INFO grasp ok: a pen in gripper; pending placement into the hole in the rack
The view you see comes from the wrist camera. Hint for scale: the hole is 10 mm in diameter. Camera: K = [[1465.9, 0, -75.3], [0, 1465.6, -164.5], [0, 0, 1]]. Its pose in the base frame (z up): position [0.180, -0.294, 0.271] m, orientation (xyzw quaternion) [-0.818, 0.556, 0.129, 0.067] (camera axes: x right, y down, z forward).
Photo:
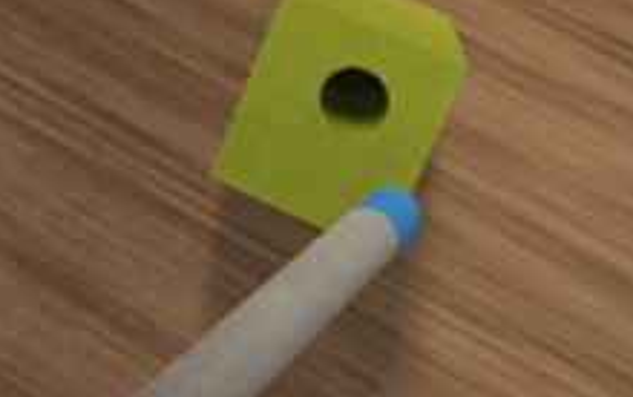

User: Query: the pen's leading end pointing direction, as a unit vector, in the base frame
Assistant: [0.15, -0.27, -0.95]
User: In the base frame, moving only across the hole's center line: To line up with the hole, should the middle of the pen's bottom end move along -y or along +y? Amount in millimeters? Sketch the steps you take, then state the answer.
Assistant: Move right ≈ -5.8 mm, along [0.36, -0.93, 0.00]
Move down in the image ≈ -15.5 mm, along [-0.93, -0.36, 0.00]
y: -5.8 × -0.93 + -15.5 × -0.36 = 11.0 mm
So: +y, 11.0 mm
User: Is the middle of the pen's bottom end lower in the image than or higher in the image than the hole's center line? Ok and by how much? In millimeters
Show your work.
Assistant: Leading end at (394, 212), hole at (354, 100)
Gap along the axis ≈ 2.6 mm
Pushed straight in, it lands at (394, 207)
Its miss has a component of 104.4 px down in the image
Scale that way ≈ 6.74 px/mm
Offset = 104.4 / 6.74 = 15.5 mm
So: lower, 15.5 mm
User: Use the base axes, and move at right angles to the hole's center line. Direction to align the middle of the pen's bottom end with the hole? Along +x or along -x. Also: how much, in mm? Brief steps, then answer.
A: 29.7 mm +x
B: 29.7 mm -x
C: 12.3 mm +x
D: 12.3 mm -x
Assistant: Move right ≈ -5.8 mm, along [0.36, -0.93, 0.00]
Move down in the image ≈ -15.5 mm, along [-0.93, -0.36, 0.00]
x: -5.8 × 0.36 + -15.5 × -0.93 = 12.3 mm
So: C
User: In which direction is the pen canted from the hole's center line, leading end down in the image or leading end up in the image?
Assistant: up
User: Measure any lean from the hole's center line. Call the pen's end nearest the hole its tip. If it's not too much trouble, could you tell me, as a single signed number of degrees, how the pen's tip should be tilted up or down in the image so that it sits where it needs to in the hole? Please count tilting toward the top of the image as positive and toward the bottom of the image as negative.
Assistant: -2°
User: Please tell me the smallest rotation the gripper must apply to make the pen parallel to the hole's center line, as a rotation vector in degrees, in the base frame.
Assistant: [16, 9, 0]
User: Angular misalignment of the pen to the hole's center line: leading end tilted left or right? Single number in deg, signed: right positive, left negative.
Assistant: +18
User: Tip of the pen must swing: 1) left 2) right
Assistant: 1
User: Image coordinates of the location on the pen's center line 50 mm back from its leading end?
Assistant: (266, 331)
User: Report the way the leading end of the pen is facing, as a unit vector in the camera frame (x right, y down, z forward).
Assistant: [0.56, -0.07, 0.82]
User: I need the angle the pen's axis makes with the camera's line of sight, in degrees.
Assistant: 24°
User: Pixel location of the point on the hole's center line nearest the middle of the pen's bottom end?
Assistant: (354, 103)
